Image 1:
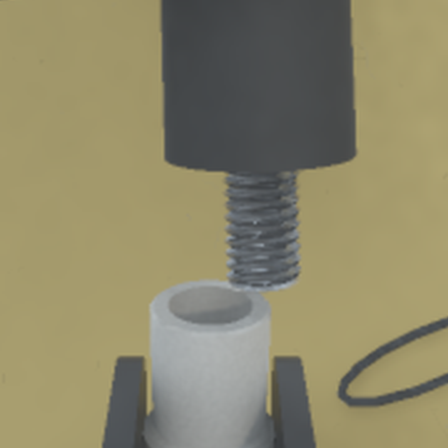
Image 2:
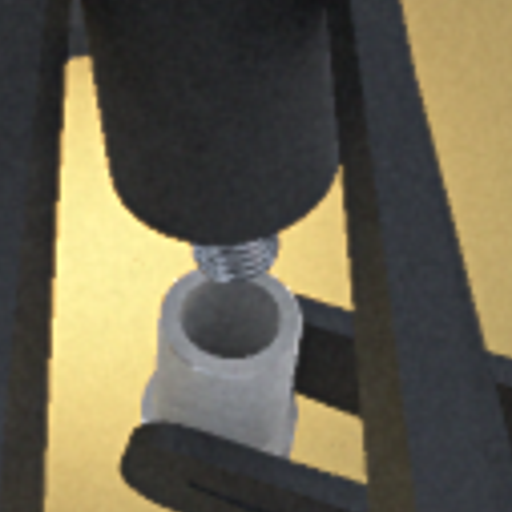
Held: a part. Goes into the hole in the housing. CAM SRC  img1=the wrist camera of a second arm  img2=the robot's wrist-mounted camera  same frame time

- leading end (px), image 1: (263, 281)
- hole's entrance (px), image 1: (210, 304)
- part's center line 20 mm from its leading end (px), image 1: (259, 130)
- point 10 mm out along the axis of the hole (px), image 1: (211, 234)
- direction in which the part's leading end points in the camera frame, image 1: [0.04, 0.91, 0.42]
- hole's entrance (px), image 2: (230, 317)
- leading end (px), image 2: (236, 250)
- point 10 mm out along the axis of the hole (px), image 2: (237, 263)
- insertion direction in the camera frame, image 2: [-0.07, 0.76, 0.65]
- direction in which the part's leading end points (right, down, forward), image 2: [0.07, 0.75, 0.66]
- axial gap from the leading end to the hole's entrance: 0.0027 m
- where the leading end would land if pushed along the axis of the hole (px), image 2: (234, 265)
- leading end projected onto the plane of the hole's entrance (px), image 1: (263, 299)
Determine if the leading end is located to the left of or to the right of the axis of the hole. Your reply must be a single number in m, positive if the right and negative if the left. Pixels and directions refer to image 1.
+0.0069
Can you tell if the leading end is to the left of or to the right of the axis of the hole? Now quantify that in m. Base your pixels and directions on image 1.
0.0069 m right
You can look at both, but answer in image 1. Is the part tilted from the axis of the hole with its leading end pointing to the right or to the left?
right
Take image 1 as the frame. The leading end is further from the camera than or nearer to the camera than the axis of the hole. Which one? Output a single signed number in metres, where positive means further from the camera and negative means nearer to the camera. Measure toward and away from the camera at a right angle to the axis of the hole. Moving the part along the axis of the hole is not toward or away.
+0.0020
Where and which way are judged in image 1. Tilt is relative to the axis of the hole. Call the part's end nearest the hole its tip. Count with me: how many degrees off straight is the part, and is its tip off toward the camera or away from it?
8 degrees, toward the camera.
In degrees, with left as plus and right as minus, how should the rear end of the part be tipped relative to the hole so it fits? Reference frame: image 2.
-8°
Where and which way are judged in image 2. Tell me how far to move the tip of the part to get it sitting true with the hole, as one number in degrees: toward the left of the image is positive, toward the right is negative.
8°
